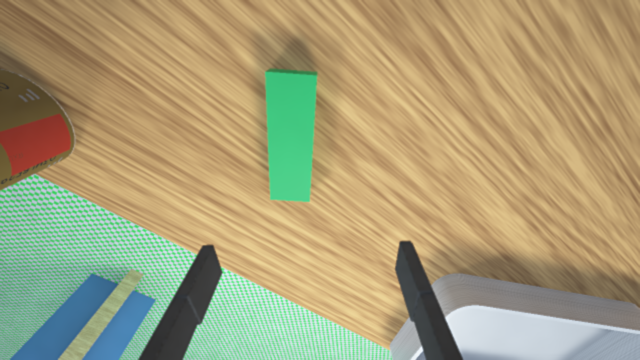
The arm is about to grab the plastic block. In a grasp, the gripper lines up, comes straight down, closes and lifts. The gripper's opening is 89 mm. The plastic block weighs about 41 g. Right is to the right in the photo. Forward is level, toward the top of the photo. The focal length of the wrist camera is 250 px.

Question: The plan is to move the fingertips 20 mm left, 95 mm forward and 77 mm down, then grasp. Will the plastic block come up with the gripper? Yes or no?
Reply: No

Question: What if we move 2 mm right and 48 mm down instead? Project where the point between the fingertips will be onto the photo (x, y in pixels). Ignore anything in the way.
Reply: (313, 201)

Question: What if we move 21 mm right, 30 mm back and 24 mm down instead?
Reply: (342, 260)

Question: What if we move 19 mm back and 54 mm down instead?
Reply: (311, 218)

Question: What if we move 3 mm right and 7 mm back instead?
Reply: (312, 266)

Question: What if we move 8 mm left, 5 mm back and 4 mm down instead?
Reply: (293, 257)

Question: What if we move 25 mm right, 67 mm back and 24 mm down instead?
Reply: (346, 297)

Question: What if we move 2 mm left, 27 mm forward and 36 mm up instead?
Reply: (292, 284)

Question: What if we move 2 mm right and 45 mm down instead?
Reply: (313, 204)
